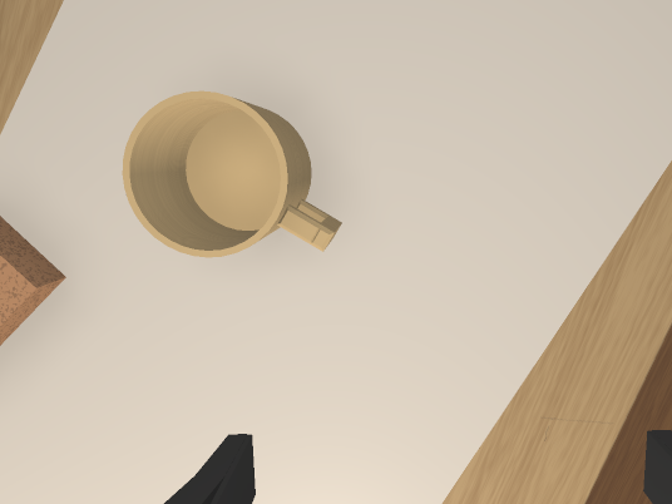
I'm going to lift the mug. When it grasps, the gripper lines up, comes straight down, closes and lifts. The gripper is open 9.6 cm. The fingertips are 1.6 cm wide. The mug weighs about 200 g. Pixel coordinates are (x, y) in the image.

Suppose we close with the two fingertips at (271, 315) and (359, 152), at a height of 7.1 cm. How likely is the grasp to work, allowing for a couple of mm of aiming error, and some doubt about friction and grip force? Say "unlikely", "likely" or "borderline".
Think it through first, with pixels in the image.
Way in: clear.
Between the pads: nothing. They close 0.6 cm short of it.
Answer: unlikely
